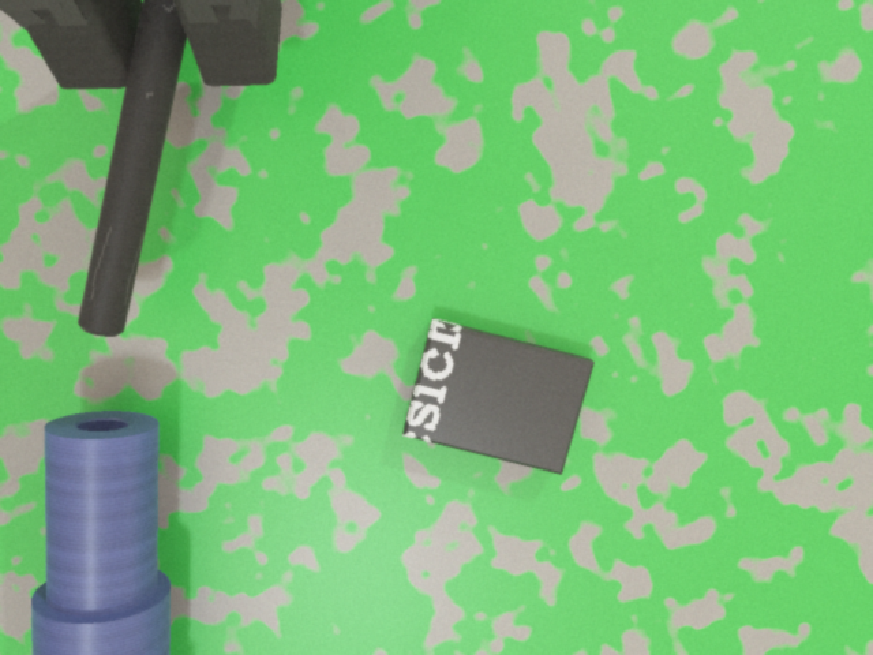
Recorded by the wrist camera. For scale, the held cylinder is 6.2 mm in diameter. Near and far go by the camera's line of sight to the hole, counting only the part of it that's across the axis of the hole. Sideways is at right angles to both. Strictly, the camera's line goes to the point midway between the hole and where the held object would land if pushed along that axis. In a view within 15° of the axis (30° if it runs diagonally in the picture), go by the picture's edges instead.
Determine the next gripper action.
Tilt the held cylinder's tail end 10.7 degrees left and 4.6 degrees farther from the camera, pivoting on its tip. Move the held cylinder 4.7 mm farther from the camera. Then guide it straight in.
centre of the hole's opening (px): (102, 424)
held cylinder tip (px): (100, 332)
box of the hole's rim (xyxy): [76, 417, 128, 430]
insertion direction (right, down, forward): [-0.06, 0.99, 0.14]
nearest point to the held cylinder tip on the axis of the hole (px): (102, 326)
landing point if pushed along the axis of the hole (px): (100, 433)
